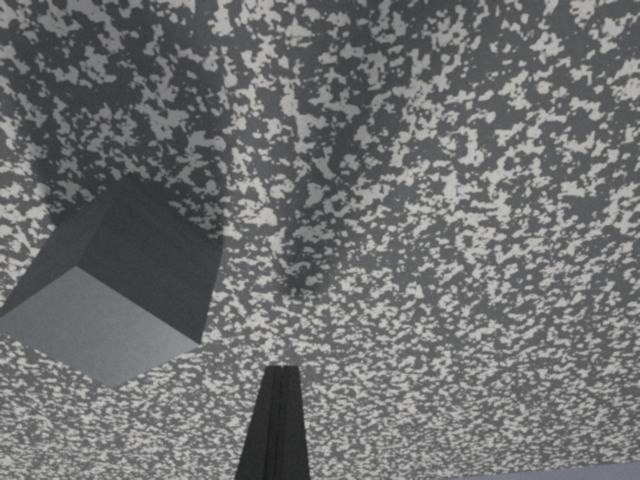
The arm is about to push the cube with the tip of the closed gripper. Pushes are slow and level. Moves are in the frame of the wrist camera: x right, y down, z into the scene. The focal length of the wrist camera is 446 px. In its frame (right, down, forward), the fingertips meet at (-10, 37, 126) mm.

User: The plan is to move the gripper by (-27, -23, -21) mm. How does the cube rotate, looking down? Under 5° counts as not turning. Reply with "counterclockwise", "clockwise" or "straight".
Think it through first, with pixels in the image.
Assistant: The push goes from (283, 370) to (163, 300).
In the image, it goes mostly left.
The center of mass is at (120, 282). Projected to the push's height, it's at (123, 277).
The push's line passes through the center of mass.
Pushing left, through the center of mass, slides it with almost no turn.
Answer: straight
